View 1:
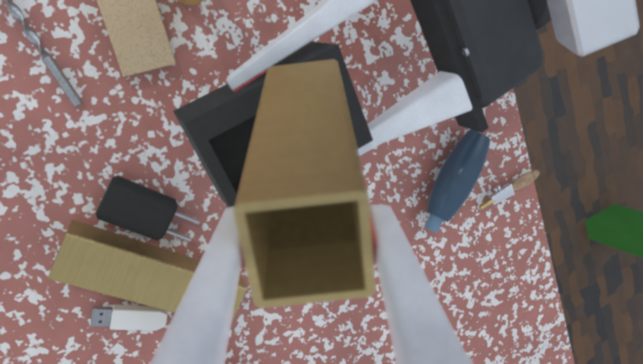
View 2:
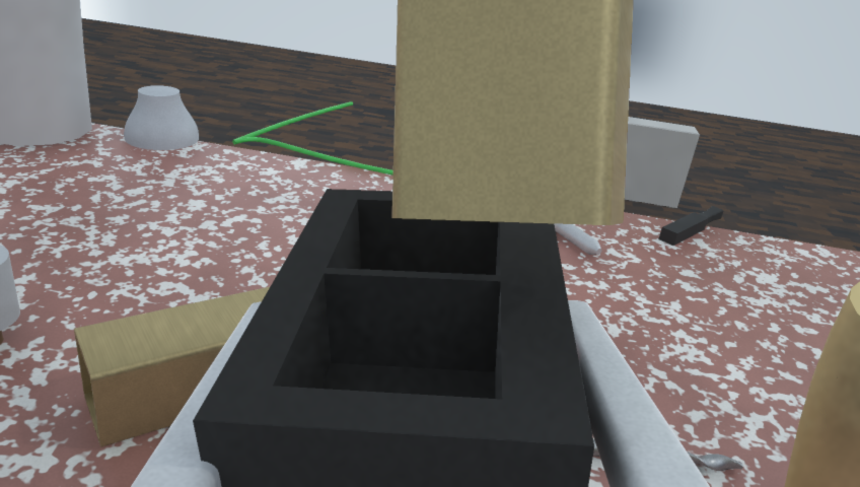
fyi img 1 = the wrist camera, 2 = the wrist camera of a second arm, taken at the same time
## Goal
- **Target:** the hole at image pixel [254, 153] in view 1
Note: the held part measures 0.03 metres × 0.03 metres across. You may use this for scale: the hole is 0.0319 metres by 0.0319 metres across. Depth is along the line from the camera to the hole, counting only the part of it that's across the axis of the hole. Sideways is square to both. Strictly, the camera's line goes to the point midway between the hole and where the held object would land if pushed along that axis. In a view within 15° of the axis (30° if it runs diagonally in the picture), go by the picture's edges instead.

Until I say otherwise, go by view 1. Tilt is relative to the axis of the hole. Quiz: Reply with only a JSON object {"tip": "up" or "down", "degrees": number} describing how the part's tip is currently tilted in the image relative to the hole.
{"tip": "up", "degrees": 20}
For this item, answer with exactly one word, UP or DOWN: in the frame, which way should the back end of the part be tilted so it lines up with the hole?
UP
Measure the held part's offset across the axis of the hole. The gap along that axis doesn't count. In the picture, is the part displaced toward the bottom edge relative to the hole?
No
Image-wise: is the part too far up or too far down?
Too far up
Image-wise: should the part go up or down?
Down
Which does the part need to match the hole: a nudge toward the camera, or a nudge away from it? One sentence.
It needs a nudge toward the camera.
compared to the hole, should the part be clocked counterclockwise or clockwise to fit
counterclockwise
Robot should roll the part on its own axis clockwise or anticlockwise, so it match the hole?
anticlockwise
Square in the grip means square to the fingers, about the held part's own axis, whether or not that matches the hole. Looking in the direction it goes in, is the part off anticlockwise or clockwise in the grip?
anticlockwise
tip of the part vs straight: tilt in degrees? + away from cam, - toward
+14°
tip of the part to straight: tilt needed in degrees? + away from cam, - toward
-14°
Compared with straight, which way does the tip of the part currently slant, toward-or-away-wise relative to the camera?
Away from the camera
